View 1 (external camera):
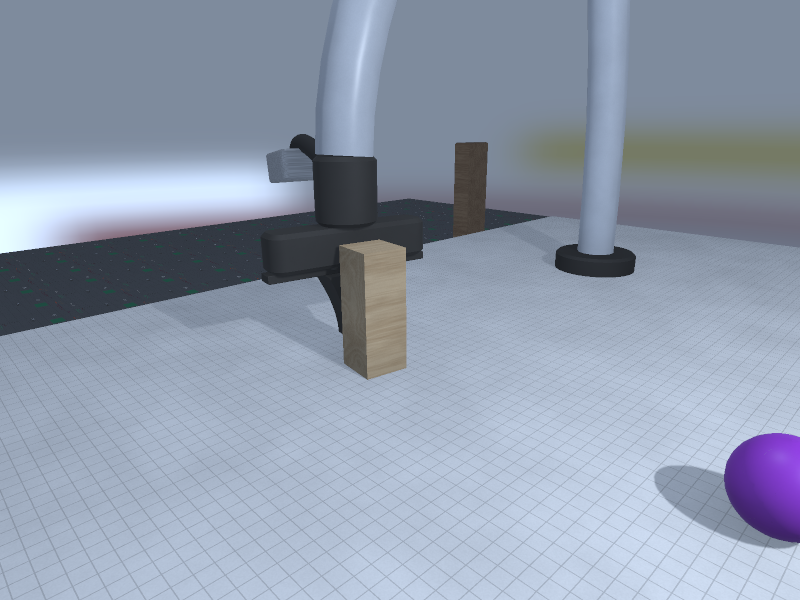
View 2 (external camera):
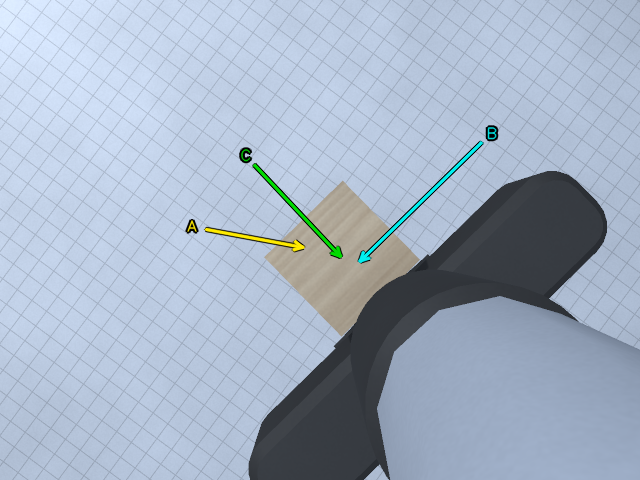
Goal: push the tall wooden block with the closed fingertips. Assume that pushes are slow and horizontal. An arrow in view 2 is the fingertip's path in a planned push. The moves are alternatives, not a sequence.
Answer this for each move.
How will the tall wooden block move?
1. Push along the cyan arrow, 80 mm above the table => It starts to tip over.
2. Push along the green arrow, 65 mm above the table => It starts to tip over.
